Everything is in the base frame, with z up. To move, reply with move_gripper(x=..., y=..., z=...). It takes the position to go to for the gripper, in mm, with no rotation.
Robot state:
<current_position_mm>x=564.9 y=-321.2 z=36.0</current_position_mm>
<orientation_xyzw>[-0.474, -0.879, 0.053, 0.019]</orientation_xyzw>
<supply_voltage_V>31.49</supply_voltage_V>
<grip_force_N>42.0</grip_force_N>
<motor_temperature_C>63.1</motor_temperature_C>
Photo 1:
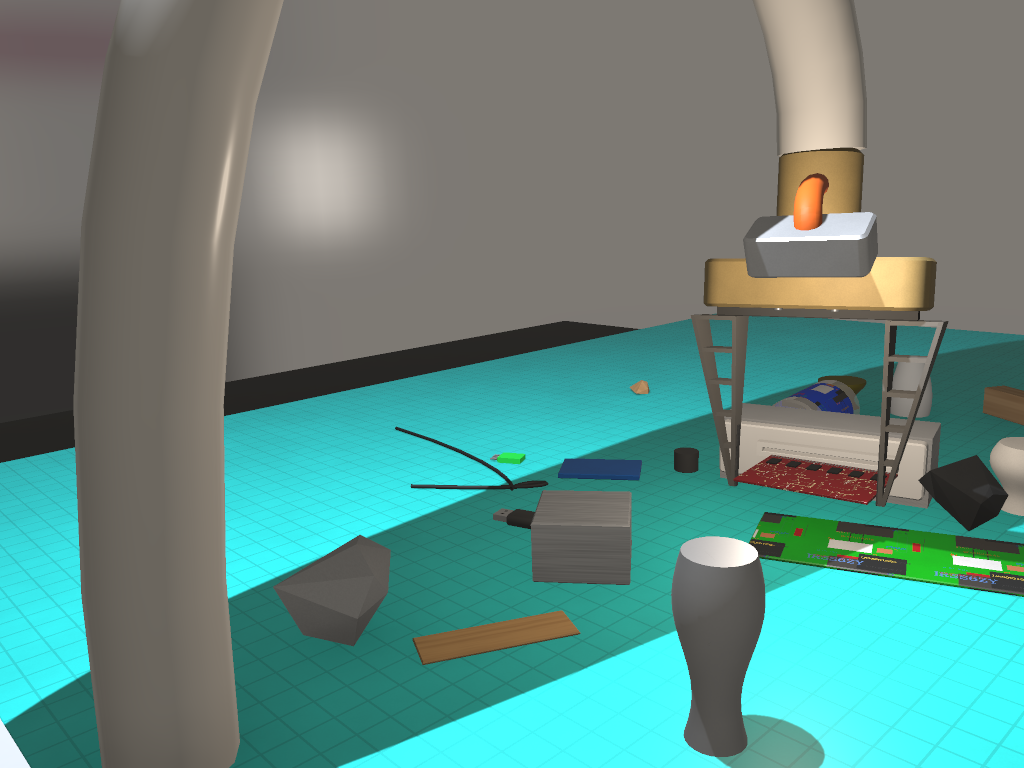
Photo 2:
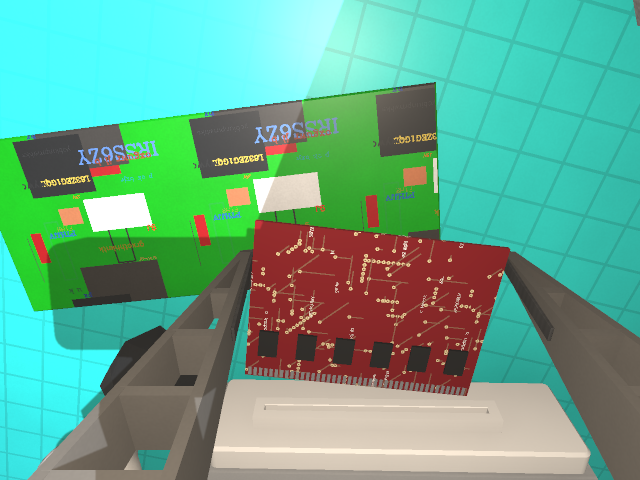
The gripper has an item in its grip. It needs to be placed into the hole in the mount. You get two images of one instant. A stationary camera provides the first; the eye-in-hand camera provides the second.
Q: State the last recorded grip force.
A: 42.0 N
